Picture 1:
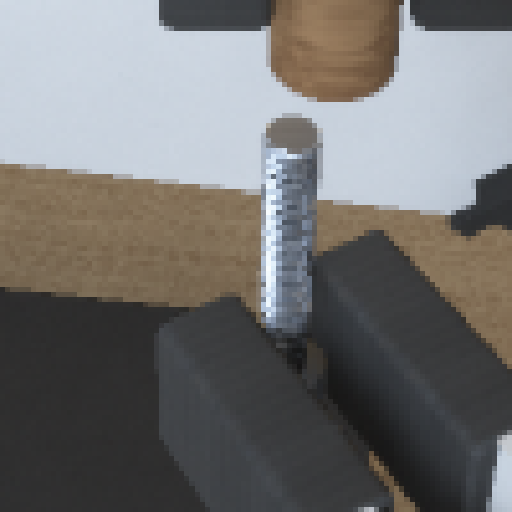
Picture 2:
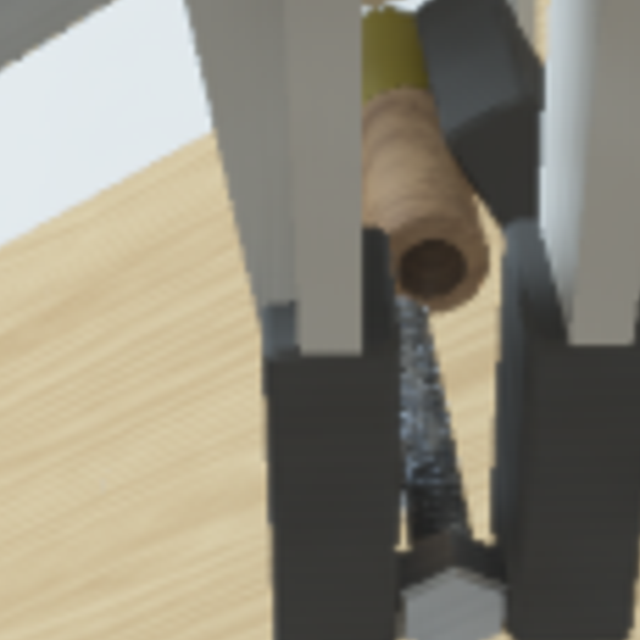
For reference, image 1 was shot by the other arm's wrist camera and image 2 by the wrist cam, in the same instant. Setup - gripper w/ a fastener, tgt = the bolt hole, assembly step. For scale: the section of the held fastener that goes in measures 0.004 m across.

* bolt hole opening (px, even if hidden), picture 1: (332, 61)
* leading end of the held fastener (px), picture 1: (293, 133)
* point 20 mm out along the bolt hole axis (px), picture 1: (319, 257)
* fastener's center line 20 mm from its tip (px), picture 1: (284, 318)
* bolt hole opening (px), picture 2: (431, 269)
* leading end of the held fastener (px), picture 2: (401, 320)
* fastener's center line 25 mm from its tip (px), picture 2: (446, 570)
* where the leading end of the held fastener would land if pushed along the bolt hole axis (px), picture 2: (393, 274)
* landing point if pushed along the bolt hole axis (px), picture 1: (295, 73)
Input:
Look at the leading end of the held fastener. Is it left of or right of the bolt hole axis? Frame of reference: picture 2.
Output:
left
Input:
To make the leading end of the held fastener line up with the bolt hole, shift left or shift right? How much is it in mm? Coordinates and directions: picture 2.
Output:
right, 3 mm
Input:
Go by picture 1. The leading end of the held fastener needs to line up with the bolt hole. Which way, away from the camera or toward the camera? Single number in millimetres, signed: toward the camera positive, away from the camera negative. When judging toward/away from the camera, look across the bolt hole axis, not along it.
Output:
-1
